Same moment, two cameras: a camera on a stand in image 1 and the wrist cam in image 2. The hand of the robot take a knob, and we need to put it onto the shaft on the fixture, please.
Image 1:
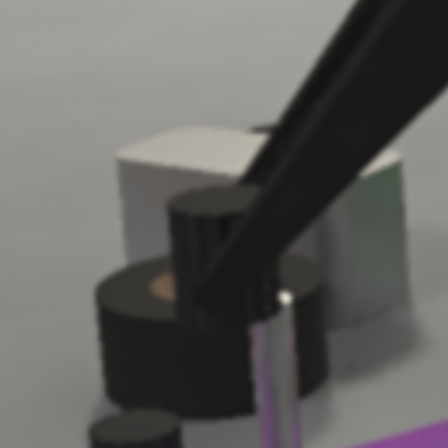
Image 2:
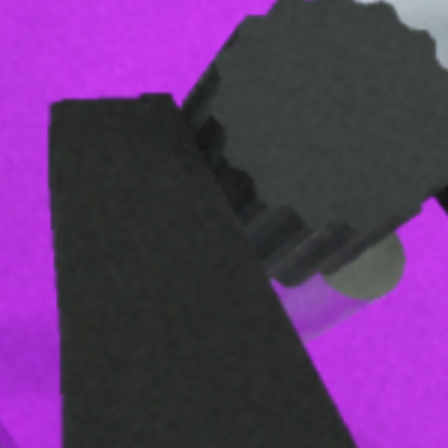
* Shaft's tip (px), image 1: (269, 299)
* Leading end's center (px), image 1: (229, 312)
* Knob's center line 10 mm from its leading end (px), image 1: (223, 242)
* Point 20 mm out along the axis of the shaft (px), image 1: (258, 159)
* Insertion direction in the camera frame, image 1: [0.06, 0.96, 0.28]
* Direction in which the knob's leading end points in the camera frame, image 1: [0.06, 0.96, 0.28]
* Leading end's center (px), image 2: (268, 177)
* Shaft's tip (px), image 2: (359, 254)
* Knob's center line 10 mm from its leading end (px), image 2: (309, 136)
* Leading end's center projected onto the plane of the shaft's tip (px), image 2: (267, 177)
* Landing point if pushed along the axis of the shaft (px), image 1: (229, 313)
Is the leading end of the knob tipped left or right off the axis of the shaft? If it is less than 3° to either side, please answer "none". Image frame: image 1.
none
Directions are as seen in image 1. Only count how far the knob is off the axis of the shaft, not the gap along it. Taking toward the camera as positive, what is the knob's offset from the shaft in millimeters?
5.0 mm
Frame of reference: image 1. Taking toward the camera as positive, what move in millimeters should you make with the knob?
-5.0 mm
